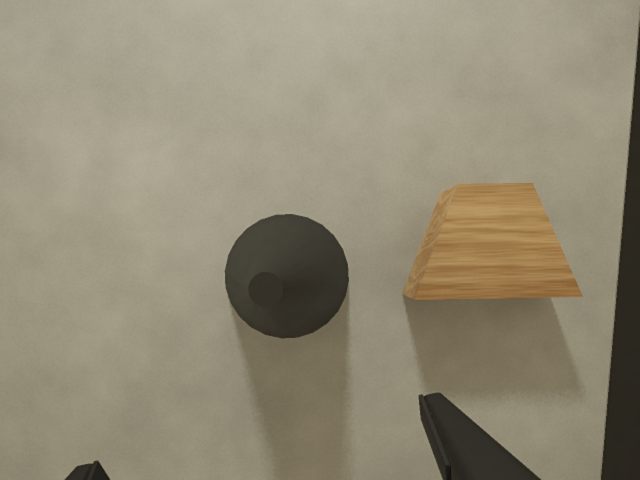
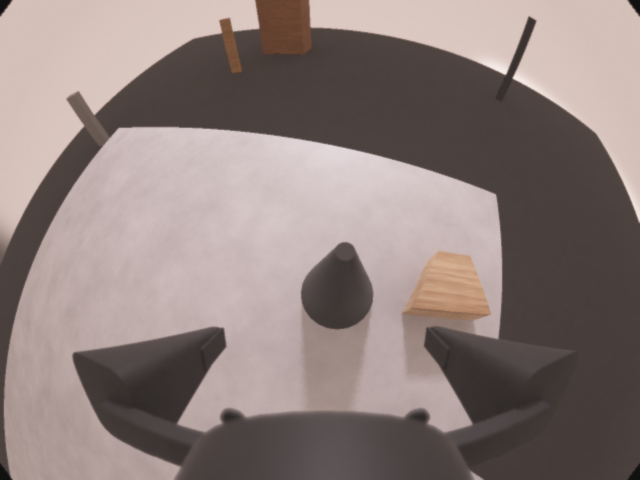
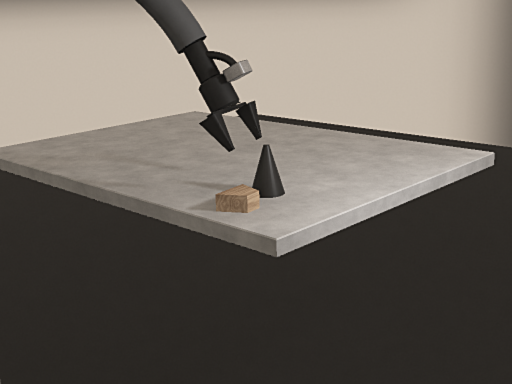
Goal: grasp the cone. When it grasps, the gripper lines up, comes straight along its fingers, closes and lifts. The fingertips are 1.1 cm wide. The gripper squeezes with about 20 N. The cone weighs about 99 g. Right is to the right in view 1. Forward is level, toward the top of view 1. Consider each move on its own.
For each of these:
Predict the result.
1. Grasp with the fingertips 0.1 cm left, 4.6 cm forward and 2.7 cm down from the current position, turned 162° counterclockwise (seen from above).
It's held firmly, and lifts cleanly.
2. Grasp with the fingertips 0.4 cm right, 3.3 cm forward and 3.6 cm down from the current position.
It slips out as the fingers close.
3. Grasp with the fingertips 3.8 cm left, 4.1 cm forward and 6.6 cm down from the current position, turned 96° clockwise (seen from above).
The fingers miss it, and close on air.
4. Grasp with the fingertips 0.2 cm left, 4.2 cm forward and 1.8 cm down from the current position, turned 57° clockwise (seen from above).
It's held firmly, and lifts cleanly.
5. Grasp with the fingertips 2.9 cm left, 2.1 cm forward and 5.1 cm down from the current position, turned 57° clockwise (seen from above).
The fingers miss it, and close on air.
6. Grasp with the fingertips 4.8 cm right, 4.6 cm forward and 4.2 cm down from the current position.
A finger hits the cone on the way in.
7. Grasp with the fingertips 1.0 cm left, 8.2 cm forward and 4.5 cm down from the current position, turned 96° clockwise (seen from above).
A finger hits the cone on the way in.
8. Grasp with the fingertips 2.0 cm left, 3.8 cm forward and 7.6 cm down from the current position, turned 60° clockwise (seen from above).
It slips out as the fingers close.
